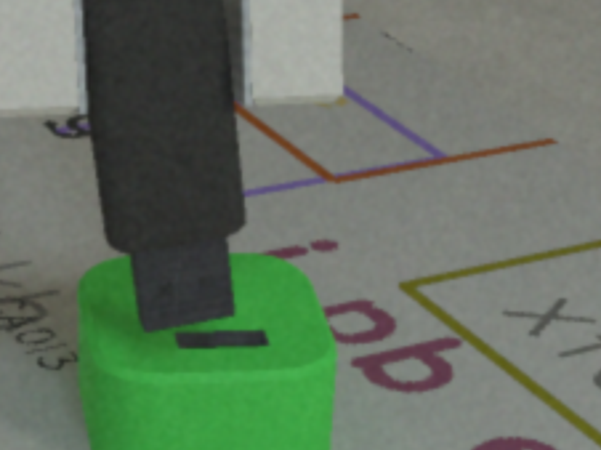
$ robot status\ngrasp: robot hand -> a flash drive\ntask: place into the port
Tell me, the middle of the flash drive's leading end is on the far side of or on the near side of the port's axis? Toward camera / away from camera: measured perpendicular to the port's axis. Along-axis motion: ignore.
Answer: near side
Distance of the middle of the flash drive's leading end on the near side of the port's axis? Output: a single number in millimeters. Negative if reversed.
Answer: +7.3
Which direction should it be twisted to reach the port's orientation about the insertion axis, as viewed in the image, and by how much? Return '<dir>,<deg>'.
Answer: clockwise,5.1
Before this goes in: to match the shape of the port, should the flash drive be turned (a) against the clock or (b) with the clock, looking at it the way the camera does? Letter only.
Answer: b
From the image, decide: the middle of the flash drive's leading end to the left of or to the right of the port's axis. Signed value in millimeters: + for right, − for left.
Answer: -4.6
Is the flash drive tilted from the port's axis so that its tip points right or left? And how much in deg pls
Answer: right, 7.6°
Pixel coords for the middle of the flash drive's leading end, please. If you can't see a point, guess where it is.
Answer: (187, 317)
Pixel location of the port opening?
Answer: (222, 339)
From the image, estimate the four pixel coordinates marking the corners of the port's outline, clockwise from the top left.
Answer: (173, 332), (264, 329), (270, 346), (178, 349)
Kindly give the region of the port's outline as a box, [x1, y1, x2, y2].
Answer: [173, 329, 270, 349]
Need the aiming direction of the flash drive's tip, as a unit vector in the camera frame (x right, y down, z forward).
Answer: [0.05, 0.81, 0.58]
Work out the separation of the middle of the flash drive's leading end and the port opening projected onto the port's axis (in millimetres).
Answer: 6.8 mm
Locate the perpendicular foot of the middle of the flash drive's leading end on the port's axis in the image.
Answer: (223, 293)
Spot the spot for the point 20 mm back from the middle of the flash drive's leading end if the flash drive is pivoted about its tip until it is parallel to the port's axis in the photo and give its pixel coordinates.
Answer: (191, 172)
